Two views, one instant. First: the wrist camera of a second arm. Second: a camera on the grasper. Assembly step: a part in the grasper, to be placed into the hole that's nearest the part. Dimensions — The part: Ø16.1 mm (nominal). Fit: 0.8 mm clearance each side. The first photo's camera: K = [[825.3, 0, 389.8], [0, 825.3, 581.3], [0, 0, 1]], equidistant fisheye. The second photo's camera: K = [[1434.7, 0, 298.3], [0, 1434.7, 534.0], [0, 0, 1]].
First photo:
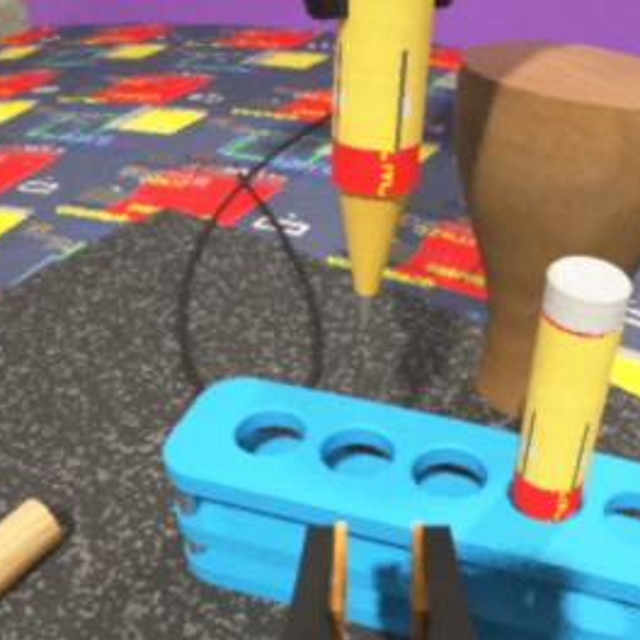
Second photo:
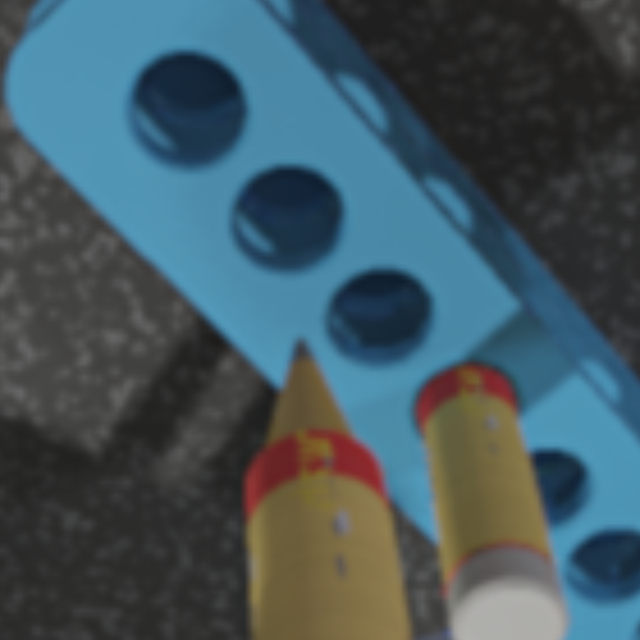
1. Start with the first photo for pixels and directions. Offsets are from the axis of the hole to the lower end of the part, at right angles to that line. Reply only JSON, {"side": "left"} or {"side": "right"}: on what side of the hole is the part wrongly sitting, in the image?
{"side": "right"}

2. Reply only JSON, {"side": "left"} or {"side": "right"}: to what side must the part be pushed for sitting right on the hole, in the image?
{"side": "left"}

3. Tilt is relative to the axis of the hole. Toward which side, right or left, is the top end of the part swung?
right
